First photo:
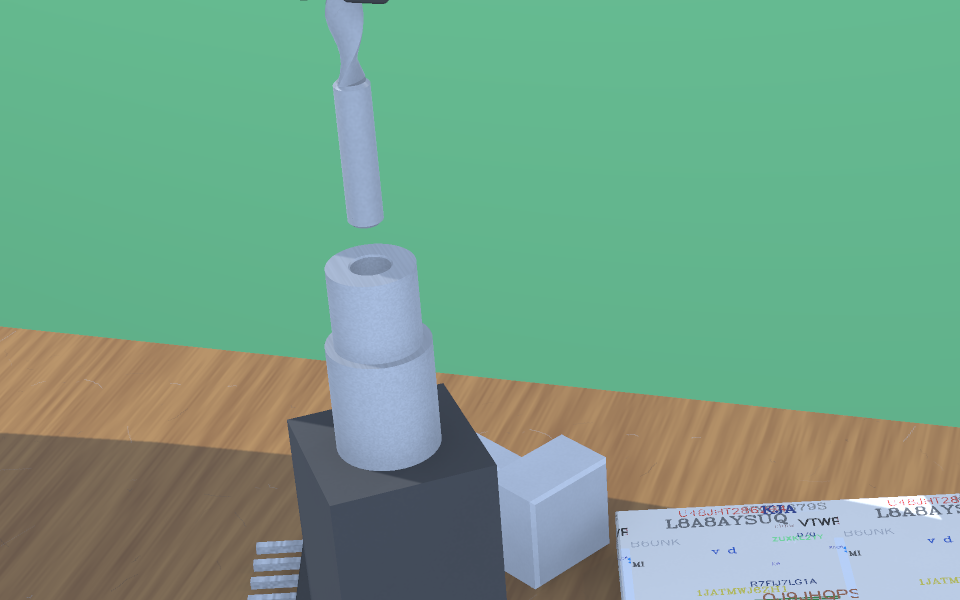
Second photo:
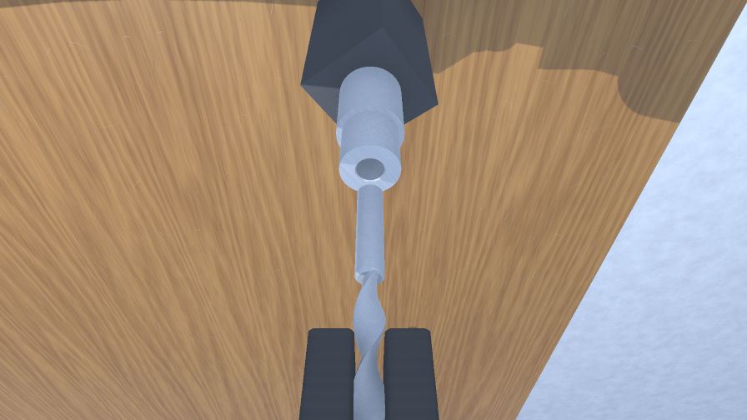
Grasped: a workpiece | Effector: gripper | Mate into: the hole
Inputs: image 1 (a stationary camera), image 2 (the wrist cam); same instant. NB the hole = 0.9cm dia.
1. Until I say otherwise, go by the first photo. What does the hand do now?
It's lined up and straight, so push it straight in.
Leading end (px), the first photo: [366, 222]
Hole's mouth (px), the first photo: [370, 264]
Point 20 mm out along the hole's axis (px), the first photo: [361, 181]
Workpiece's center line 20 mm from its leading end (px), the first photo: [357, 136]
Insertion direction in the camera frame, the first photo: [0.07, 0.87, 0.48]
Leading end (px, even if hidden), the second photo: [370, 192]
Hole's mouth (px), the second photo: [370, 170]
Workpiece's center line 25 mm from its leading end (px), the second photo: [369, 255]
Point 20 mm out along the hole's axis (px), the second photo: [370, 214]
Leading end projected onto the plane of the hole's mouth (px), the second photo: [370, 170]
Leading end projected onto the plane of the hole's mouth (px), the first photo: [370, 264]
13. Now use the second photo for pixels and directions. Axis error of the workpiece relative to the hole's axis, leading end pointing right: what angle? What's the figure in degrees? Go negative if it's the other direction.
0
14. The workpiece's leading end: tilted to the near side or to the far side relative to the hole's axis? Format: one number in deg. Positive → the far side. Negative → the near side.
0
